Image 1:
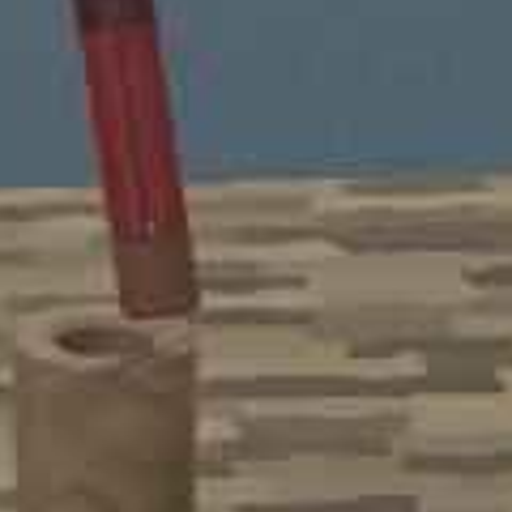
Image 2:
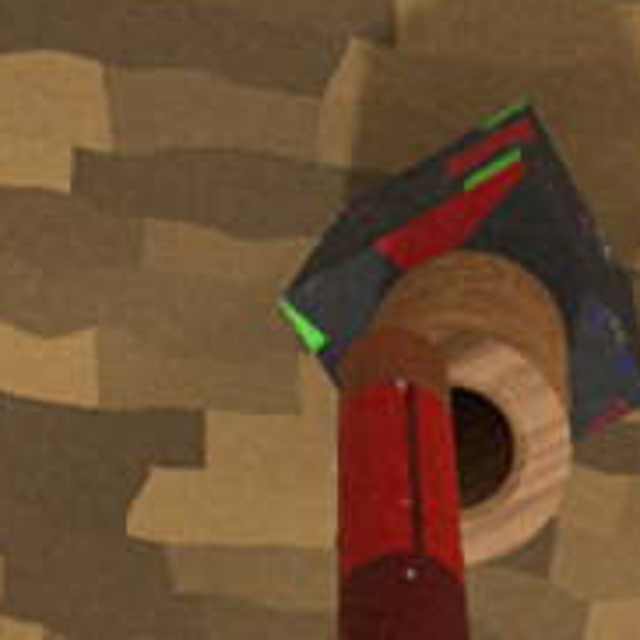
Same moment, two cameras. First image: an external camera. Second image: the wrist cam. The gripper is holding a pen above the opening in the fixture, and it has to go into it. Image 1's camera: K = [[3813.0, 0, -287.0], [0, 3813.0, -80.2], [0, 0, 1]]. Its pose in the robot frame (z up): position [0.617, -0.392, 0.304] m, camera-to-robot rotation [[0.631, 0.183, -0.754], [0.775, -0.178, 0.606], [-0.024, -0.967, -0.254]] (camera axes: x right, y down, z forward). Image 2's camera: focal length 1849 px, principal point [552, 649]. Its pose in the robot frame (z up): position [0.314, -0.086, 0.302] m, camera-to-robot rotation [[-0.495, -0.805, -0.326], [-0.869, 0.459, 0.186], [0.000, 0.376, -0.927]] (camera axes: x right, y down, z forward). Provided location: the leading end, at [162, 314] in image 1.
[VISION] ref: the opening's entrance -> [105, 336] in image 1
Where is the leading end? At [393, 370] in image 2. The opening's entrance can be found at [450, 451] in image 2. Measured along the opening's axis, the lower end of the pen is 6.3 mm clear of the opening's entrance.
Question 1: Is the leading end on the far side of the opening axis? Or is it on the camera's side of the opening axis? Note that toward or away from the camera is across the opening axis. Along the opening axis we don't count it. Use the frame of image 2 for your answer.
Camera's side
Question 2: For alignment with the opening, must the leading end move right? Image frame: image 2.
Yes
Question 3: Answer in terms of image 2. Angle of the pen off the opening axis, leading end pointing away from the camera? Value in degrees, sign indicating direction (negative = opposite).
-14
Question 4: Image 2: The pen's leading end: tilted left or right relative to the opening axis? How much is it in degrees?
Left, 9°
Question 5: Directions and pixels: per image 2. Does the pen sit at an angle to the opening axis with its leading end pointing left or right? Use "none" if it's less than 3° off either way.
Left
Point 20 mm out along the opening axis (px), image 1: [105, 194]
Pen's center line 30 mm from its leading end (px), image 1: [127, 89]
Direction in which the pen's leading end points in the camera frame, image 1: [0.15, 0.99, 0.00]
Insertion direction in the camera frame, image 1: [0.02, 0.97, 0.25]
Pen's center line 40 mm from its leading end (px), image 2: [402, 616]
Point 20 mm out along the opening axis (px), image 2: [439, 511]
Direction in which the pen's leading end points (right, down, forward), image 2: [-0.09, -0.61, 0.79]
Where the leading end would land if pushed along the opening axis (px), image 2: [398, 355]
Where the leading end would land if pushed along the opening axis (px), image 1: [162, 359]
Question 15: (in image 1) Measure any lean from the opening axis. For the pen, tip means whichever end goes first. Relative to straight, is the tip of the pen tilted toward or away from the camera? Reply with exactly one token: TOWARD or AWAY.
TOWARD
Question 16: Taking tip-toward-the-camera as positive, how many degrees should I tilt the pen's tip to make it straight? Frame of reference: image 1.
-14 degrees
